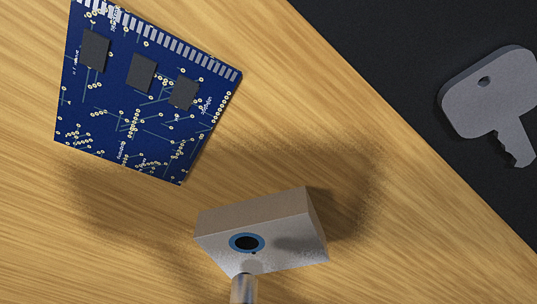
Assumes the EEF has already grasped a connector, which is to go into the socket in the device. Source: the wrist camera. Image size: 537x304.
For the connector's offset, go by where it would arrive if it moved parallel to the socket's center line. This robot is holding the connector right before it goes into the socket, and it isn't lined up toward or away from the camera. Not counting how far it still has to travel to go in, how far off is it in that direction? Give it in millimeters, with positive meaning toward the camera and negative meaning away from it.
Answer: +3.9 mm
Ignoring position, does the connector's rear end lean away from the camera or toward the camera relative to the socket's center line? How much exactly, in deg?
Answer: 0 deg
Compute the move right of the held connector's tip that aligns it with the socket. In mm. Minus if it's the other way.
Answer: -0.2
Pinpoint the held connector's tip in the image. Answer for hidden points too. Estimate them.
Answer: (245,276)
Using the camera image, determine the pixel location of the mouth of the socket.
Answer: (246,243)
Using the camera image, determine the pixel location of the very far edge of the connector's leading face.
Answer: (244,280)
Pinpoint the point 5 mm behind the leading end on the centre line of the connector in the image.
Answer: (244,289)
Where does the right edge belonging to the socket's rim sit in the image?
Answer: (258,243)
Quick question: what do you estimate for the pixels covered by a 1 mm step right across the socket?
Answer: 2.2
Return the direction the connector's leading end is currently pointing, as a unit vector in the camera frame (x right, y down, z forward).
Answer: [0.00, -0.64, 0.77]
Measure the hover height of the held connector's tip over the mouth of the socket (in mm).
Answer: 17.6 mm
